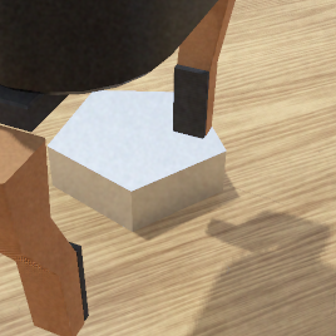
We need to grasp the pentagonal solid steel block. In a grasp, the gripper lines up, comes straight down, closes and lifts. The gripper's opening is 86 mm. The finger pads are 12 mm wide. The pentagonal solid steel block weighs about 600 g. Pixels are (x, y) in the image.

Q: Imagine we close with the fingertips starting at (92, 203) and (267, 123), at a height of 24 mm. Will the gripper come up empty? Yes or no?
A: Yes
